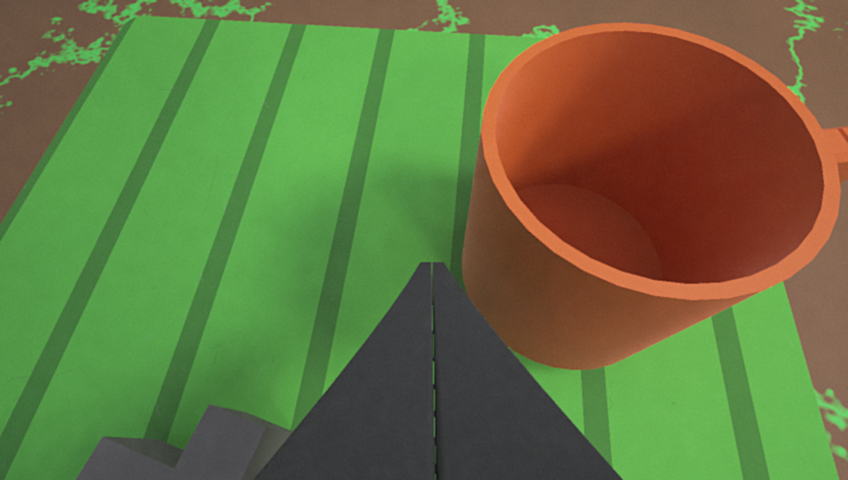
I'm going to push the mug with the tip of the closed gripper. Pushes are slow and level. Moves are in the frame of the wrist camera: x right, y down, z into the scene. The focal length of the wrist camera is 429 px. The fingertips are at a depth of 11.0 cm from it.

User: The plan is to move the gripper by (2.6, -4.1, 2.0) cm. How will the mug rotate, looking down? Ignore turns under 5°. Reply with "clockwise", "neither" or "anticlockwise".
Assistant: clockwise
